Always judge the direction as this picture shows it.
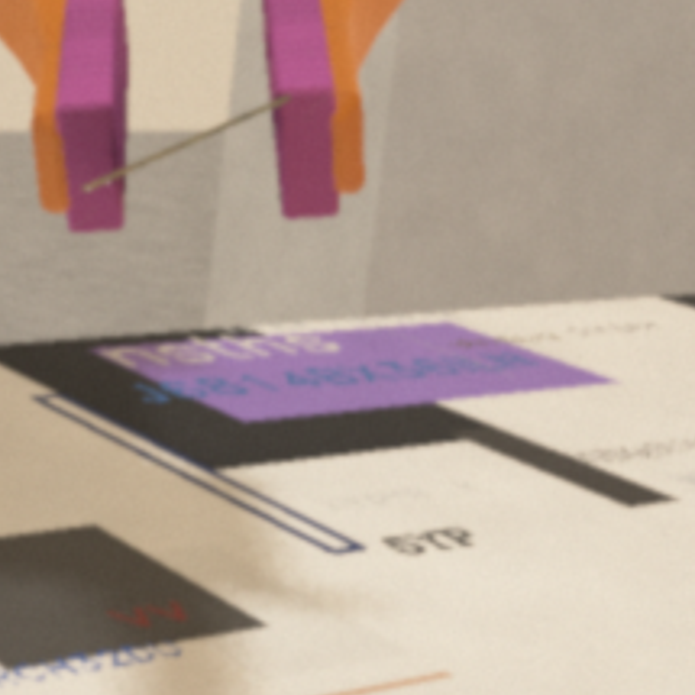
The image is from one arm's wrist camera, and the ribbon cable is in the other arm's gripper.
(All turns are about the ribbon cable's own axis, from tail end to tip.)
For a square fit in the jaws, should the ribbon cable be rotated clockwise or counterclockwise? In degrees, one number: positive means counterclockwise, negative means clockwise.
-20.3
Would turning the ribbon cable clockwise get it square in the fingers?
Yes
